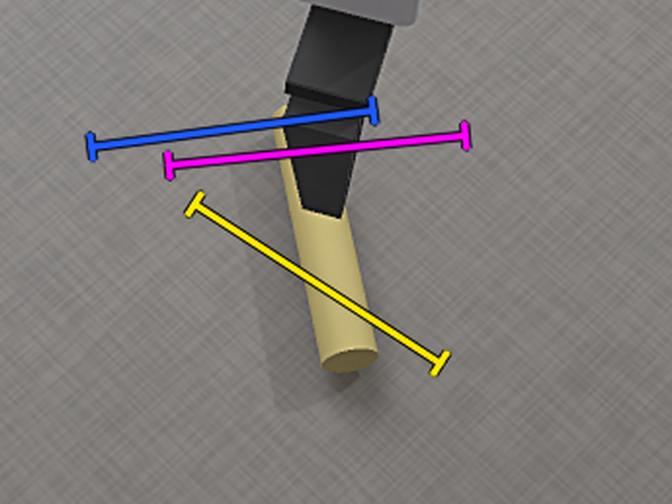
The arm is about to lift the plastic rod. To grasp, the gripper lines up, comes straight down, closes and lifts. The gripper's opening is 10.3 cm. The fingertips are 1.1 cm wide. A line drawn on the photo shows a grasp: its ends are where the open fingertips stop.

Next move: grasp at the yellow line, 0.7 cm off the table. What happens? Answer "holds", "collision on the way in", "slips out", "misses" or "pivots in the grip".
holds
